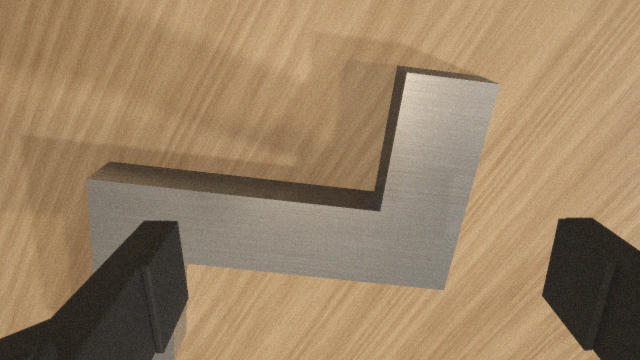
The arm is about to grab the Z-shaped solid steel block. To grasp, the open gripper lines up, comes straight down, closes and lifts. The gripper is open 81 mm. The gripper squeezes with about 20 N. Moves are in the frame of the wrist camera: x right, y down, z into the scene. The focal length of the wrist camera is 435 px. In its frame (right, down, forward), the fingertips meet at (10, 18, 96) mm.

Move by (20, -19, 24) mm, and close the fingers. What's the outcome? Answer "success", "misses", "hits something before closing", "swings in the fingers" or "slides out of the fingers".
hits something before closing
